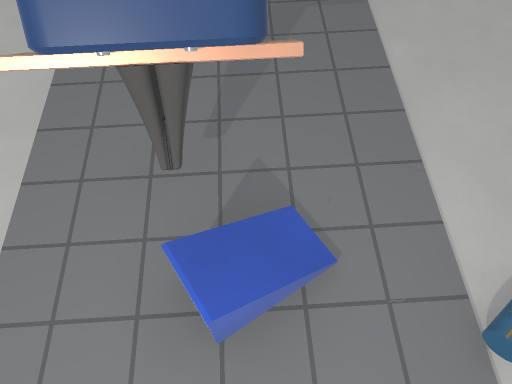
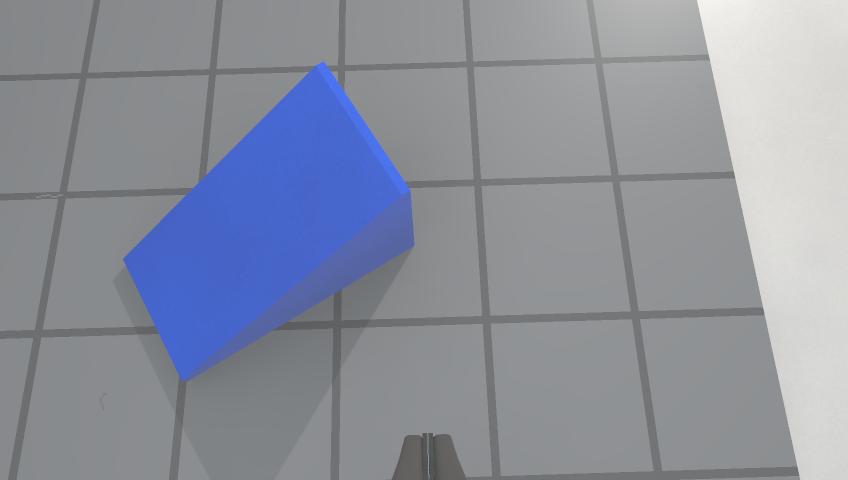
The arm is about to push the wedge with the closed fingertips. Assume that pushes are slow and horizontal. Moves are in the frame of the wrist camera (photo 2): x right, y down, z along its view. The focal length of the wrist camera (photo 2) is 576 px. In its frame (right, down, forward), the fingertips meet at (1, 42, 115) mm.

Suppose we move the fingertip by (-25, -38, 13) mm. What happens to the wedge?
It slides along with almost no turn.

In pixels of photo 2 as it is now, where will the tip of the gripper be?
(314, 254)
